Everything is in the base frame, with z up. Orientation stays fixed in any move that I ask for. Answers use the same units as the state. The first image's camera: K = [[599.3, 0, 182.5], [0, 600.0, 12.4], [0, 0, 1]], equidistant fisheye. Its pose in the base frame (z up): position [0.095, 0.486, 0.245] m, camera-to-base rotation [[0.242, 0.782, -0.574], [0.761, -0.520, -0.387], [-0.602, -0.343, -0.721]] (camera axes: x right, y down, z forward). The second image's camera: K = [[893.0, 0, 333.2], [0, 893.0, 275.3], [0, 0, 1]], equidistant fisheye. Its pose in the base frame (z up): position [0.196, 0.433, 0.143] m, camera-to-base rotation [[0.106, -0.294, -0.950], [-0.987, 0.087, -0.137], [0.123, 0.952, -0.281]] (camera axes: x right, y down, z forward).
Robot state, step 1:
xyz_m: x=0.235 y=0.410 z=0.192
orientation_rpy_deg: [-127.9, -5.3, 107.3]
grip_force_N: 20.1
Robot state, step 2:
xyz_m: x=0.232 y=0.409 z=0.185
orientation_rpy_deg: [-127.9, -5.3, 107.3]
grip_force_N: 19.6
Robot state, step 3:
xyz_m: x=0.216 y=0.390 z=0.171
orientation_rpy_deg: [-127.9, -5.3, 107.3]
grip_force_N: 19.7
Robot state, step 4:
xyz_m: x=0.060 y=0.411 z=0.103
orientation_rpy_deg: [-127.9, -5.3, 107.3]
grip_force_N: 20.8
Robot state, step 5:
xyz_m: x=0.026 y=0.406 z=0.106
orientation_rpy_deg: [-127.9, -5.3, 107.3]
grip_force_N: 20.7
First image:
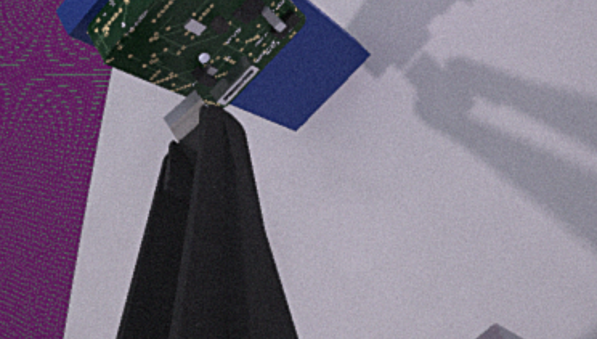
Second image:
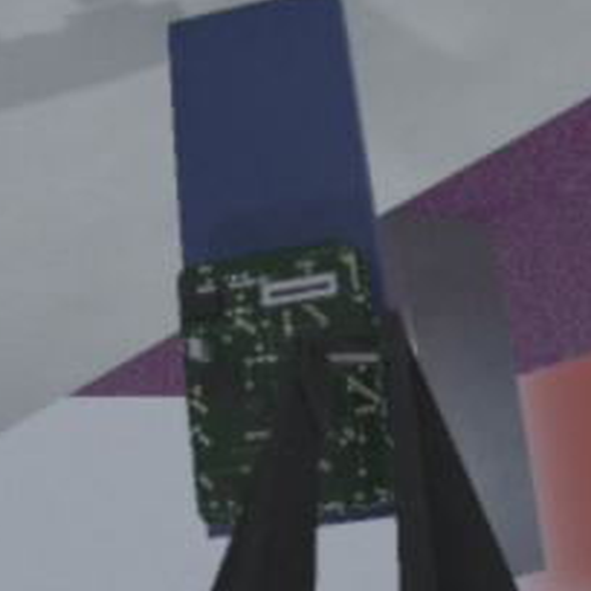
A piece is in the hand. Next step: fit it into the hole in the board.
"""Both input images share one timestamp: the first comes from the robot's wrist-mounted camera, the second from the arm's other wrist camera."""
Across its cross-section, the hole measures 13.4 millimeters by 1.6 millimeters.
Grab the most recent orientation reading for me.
[-127.9, -5.3, 107.3]

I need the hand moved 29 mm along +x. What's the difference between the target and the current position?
x=0.029 y=0.000 z=0.000

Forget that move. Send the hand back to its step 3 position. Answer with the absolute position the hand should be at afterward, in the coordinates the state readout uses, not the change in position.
x=0.216 y=0.390 z=0.171
